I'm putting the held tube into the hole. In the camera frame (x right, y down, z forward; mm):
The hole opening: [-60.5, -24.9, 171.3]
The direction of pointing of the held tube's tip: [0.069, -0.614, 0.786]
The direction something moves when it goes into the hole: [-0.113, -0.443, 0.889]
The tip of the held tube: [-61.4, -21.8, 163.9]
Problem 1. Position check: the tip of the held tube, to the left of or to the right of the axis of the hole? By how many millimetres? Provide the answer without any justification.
Left, 2 mm

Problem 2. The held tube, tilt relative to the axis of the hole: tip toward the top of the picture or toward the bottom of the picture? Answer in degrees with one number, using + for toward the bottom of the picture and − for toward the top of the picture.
-11

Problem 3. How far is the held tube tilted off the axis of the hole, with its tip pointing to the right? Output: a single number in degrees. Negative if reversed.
10
